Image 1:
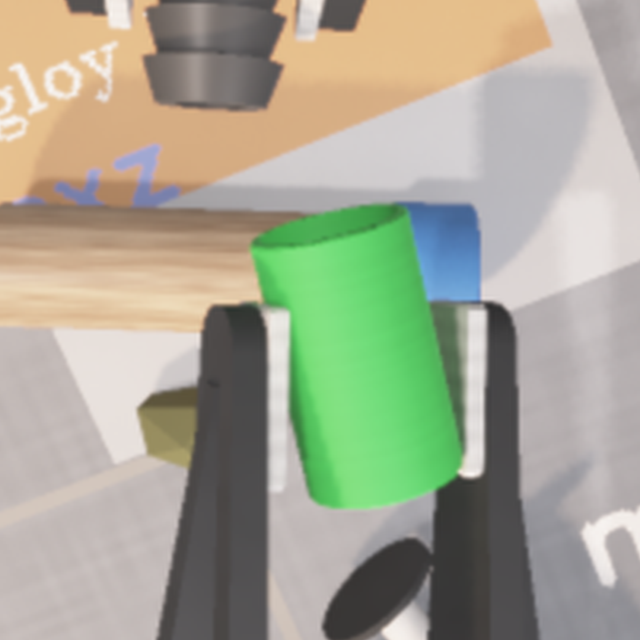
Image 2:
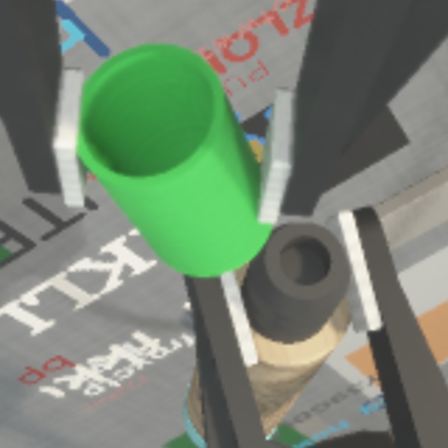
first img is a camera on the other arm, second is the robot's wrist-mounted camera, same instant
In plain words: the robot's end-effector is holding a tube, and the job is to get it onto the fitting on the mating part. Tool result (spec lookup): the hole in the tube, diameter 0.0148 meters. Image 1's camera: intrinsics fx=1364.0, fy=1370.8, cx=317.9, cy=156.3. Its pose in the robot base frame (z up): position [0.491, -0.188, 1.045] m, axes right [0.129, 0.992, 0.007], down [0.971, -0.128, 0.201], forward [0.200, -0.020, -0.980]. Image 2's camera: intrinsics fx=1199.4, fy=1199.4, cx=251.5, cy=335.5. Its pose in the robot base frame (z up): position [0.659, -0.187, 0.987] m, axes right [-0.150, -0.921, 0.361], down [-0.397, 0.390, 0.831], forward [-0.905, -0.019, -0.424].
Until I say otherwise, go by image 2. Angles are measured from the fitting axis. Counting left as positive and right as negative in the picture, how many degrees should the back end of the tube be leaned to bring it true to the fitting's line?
-18°
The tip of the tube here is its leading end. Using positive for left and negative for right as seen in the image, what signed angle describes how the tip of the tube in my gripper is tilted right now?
-18°
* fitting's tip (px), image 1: [210, 106]
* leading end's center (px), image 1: [328, 224]
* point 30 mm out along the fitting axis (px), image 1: [193, 409]
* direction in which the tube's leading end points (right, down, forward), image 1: [-0.22, -0.97, -0.12]
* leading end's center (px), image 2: [209, 215]
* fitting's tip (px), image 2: [305, 260]
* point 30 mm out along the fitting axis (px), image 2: [345, 179]
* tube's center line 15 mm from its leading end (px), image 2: [178, 165]
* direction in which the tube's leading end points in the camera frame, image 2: [0.21, 0.30, 0.93]
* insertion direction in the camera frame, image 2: [-0.11, 0.25, 0.96]
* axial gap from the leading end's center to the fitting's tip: 11.1 mm
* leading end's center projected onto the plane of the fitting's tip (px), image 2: [203, 243]
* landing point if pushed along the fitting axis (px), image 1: [333, 117]
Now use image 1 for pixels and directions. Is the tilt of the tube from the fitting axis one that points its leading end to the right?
no
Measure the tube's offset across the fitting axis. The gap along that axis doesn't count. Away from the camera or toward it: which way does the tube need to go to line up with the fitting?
toward
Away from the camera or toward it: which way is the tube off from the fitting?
away
